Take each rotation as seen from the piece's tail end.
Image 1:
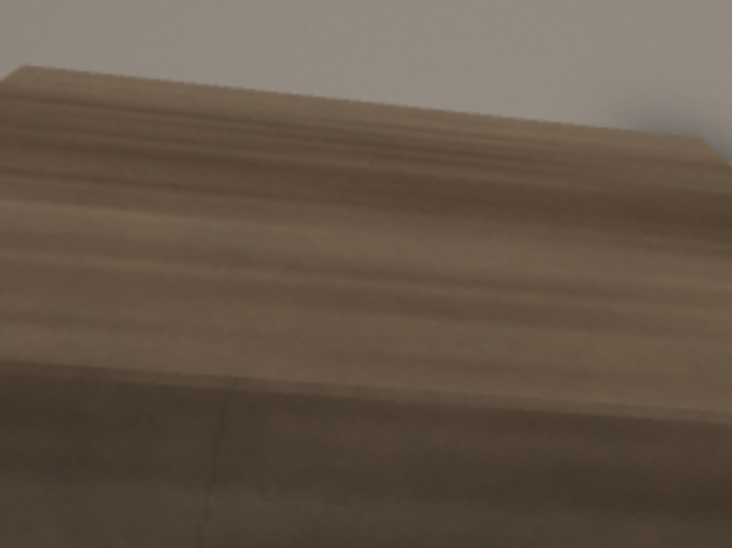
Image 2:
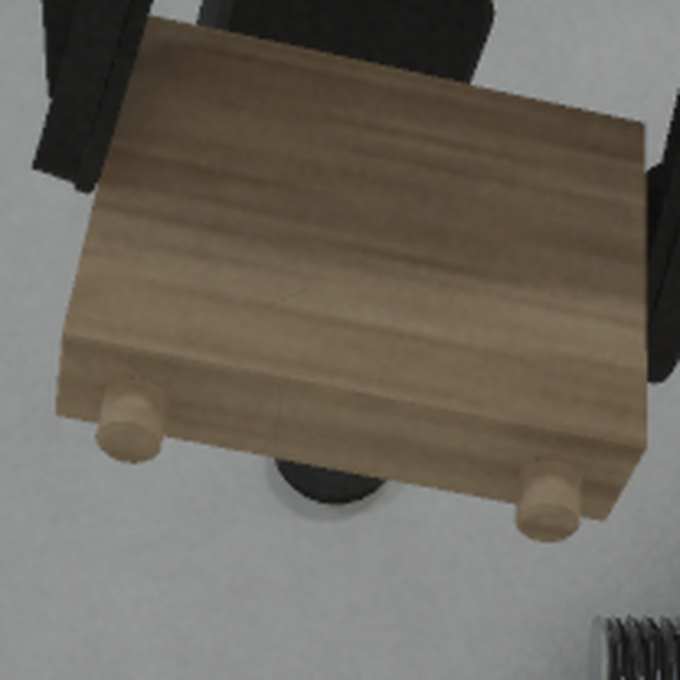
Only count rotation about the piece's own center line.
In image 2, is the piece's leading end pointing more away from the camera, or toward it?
Toward

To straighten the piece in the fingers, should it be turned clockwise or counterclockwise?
Counterclockwise
